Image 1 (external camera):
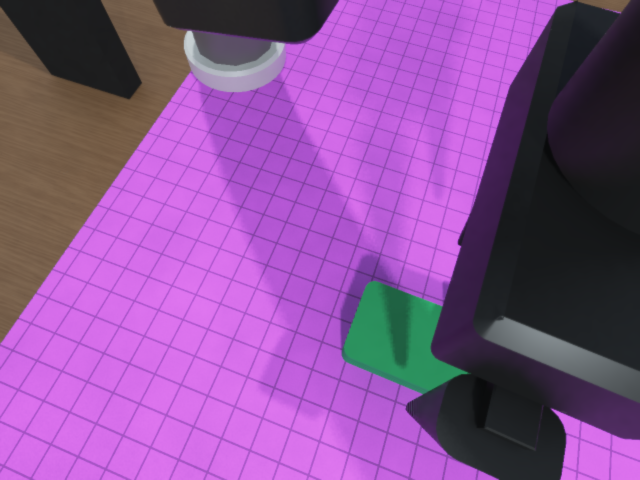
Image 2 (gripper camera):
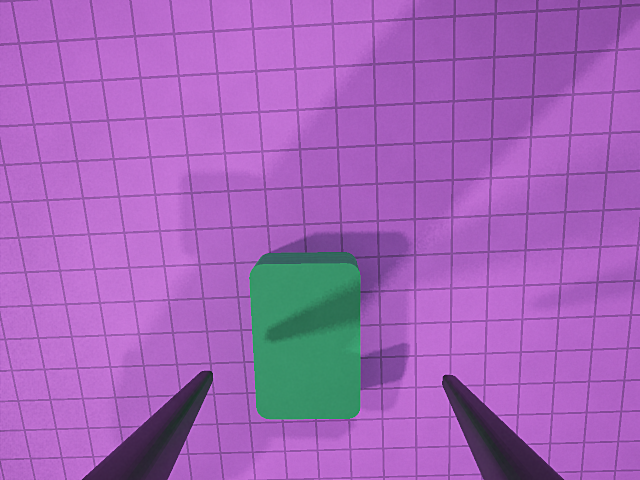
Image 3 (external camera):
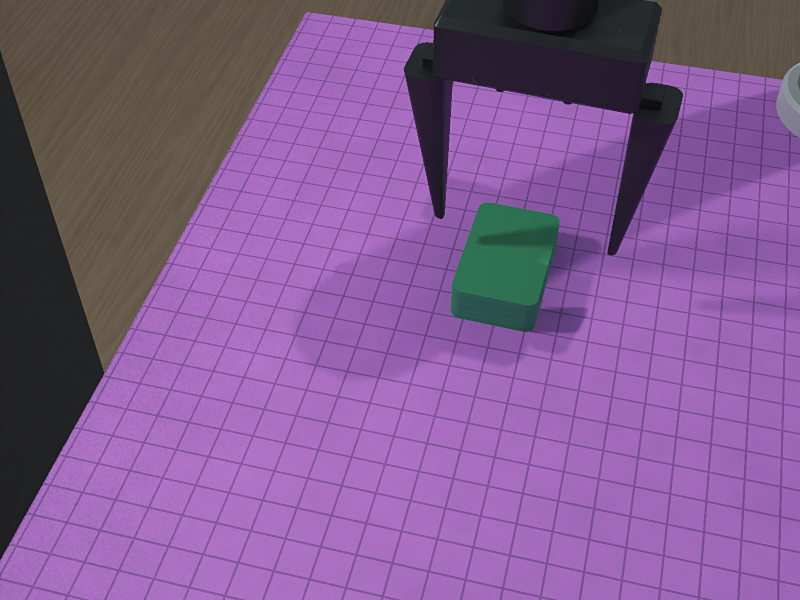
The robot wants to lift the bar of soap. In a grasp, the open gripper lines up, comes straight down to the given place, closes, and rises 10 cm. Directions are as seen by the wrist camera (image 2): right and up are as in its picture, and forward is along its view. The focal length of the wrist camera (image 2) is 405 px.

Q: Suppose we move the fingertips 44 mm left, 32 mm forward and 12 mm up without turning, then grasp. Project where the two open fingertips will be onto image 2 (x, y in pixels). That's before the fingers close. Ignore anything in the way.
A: (142, 331) and (335, 334)

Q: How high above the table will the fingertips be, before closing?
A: 13 mm

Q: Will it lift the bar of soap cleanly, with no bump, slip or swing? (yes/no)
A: no

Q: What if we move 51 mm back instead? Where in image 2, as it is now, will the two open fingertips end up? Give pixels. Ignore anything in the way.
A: (168, 433) and (494, 440)

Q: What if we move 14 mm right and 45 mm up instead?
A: (245, 271) and (475, 273)
